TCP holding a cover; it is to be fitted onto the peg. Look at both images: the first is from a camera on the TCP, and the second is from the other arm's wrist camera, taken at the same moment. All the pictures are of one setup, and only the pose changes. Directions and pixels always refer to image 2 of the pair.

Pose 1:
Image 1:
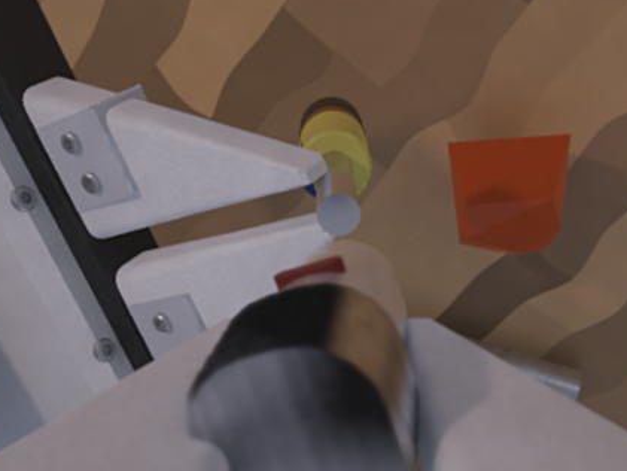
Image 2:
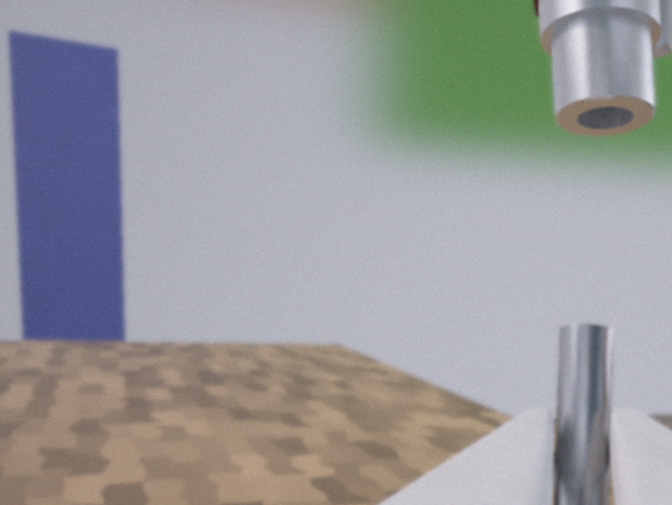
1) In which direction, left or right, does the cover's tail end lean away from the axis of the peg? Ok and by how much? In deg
left, 5.1 degrees

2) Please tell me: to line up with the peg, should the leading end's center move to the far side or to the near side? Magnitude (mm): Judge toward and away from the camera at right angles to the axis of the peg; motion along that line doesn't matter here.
far side, 0.1 mm

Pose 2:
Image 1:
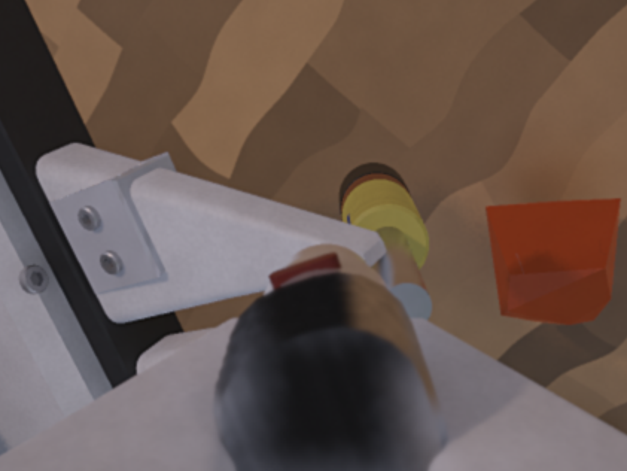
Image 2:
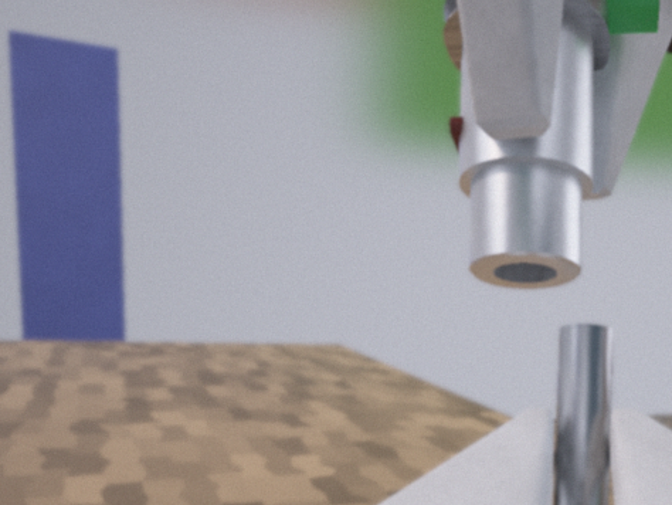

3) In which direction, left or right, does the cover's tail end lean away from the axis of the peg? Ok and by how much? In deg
left, 2.0 degrees

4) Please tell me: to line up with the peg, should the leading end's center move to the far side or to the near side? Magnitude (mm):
far side, 8.2 mm
